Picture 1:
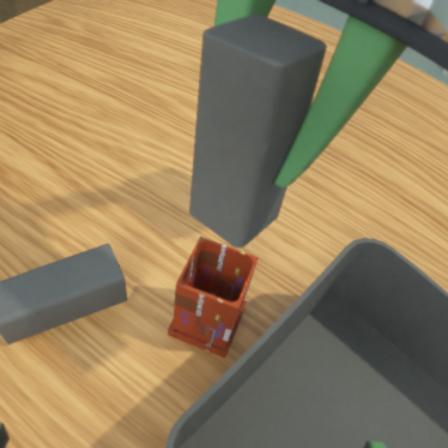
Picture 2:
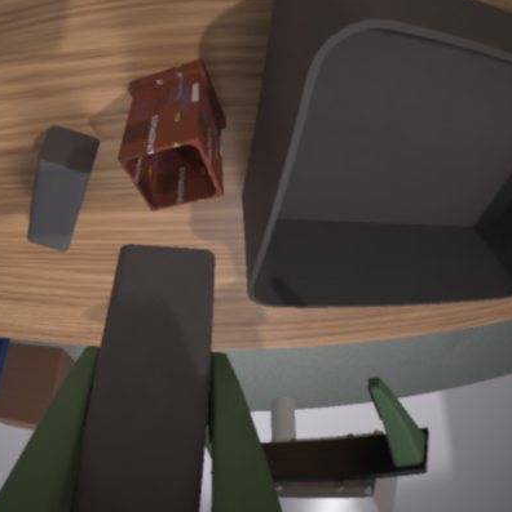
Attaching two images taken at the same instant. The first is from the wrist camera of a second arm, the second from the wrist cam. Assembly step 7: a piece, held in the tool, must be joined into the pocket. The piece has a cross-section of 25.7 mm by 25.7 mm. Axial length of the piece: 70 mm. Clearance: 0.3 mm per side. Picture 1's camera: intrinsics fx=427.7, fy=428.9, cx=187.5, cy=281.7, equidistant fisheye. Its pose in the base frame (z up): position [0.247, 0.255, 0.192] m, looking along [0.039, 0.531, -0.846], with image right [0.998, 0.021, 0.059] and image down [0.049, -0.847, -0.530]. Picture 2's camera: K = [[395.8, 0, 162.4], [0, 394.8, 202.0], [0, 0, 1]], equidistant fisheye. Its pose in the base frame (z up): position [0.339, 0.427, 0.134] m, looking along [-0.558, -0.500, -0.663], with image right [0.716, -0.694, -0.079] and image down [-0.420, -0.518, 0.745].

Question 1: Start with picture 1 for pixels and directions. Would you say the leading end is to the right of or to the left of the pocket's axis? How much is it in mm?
right, 1.4 mm

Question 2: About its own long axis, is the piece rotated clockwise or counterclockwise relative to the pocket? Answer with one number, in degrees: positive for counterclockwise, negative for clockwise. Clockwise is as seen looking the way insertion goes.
-21.3

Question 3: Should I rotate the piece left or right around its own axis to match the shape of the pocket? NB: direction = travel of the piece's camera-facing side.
right

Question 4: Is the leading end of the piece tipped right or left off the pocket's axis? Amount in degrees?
right, 0.9°

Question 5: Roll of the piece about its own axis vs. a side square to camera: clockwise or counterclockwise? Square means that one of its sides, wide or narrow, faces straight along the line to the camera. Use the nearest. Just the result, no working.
clockwise
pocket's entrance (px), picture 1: (218, 270)
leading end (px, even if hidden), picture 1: (234, 213)
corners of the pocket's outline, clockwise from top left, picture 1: (201, 238), (255, 258), (236, 304), (179, 282)
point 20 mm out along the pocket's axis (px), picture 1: (224, 242)
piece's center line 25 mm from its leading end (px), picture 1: (244, 161)
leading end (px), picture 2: (167, 271)
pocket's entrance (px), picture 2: (172, 178)
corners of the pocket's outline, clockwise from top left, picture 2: (122, 161), (195, 141), (219, 195), (153, 209)
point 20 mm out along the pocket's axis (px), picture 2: (168, 223)
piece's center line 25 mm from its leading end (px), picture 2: (158, 352)
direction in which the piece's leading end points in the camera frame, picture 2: [0.10, -0.73, 0.67]
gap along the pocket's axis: 38.5 mm
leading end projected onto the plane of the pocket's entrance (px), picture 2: (175, 177)
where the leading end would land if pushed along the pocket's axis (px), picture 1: (221, 270)
